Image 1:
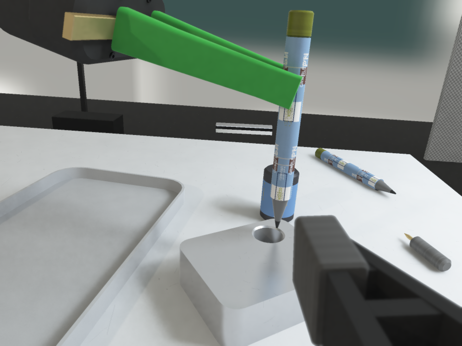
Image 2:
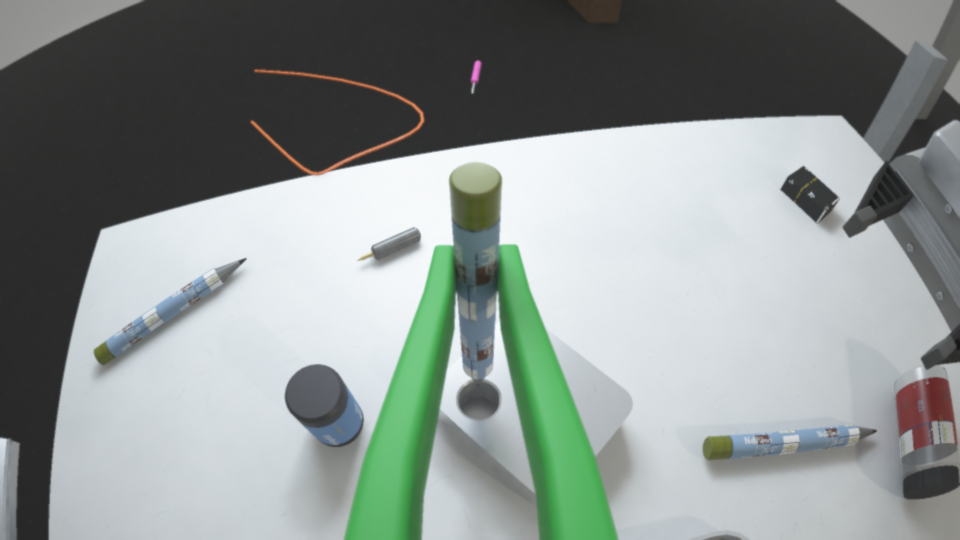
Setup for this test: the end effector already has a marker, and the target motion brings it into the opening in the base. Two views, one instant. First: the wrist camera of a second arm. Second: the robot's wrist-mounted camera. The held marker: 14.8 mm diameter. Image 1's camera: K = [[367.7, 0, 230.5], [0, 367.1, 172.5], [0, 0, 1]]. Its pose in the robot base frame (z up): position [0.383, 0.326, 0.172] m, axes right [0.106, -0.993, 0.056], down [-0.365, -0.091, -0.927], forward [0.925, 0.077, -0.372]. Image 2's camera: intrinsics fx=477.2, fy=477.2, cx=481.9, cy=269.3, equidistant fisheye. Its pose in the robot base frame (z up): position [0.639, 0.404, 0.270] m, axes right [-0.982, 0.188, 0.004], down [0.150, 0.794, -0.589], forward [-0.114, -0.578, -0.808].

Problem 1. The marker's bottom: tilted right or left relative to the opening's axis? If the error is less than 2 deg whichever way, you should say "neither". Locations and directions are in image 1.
neither
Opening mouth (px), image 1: [268, 233]
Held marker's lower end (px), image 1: [276, 227]
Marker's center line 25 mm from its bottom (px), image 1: [280, 197]
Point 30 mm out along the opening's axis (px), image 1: [272, 197]
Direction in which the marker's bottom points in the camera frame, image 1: [-0.05, 0.93, 0.37]
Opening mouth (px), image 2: [478, 399]
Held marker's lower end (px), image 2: [478, 385]
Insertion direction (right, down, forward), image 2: [0.00, 0.59, 0.81]
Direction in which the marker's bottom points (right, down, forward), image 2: [0.00, 0.59, 0.81]
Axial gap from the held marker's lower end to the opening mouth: 6.4 mm
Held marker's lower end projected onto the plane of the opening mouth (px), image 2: [478, 389]
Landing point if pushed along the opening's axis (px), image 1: [275, 235]
